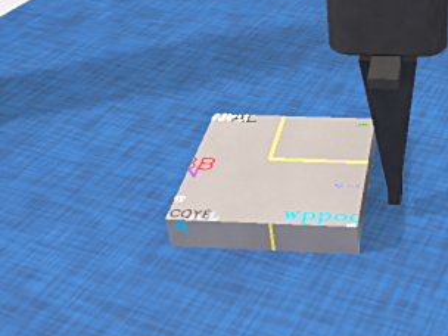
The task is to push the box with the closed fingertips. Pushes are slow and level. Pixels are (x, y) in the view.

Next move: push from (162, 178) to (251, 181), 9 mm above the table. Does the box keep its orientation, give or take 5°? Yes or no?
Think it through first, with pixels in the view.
In the view, it goes mostly right.
The center of mass is at (280, 178).
The push's line passes through the center of mass.
Pushing right, through the center of mass, slides it with almost no turn.
Answer: Yes
